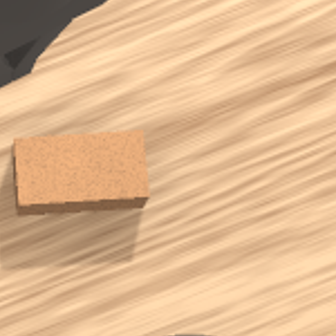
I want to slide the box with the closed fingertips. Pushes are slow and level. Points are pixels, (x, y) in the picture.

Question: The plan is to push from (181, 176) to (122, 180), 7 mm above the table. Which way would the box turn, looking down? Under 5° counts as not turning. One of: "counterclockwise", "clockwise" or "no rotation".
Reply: no rotation
